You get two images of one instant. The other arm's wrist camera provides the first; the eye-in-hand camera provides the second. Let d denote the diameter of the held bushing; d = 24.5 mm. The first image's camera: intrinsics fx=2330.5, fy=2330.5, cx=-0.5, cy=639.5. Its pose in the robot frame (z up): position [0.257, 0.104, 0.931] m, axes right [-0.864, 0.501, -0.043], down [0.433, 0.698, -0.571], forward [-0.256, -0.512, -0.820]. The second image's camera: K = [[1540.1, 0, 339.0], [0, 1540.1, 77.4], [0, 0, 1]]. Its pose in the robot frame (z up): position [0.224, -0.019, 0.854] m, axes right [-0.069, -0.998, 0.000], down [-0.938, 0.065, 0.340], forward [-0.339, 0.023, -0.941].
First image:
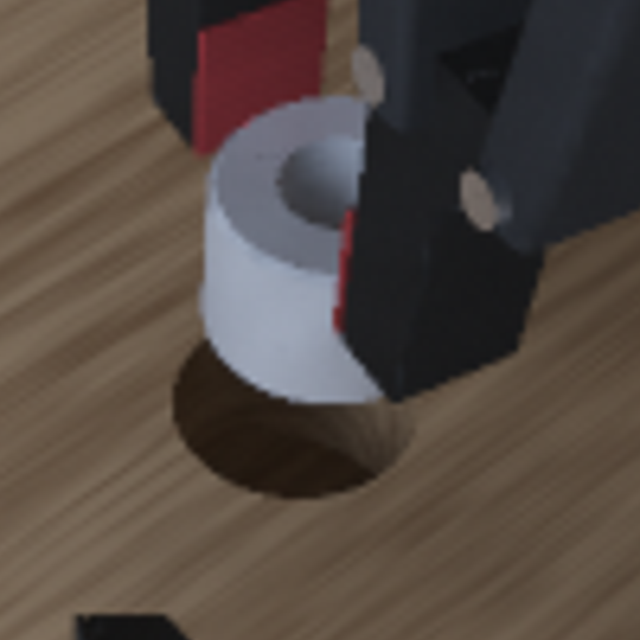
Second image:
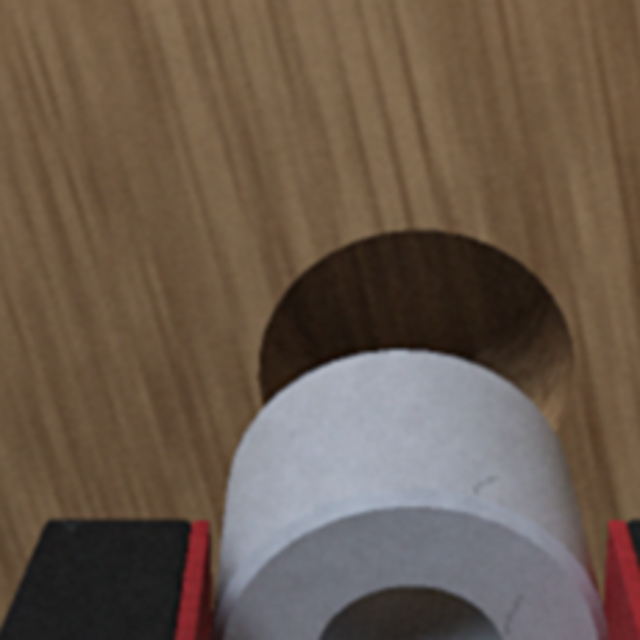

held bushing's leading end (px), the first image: (328, 308)
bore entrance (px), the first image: (295, 402)
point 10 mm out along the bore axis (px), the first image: (301, 336)
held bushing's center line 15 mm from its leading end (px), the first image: (340, 196)
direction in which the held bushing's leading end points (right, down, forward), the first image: [0.04, 0.57, 0.82]
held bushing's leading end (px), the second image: (399, 502)
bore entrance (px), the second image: (416, 372)
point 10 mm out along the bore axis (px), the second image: (422, 443)
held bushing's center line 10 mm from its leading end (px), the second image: (405, 594)
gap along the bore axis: 15.0 mm
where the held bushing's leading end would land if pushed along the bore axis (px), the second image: (392, 390)
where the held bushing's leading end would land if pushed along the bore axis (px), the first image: (317, 408)
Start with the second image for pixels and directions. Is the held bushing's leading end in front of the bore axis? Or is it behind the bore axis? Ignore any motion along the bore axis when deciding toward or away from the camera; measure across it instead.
behind
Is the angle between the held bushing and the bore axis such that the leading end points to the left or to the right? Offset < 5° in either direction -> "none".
none
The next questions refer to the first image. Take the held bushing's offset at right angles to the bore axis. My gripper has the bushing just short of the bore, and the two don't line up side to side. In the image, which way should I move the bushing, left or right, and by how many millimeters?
Left, 2.4 mm
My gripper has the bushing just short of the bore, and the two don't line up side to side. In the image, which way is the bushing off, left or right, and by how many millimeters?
Right, 2.4 mm
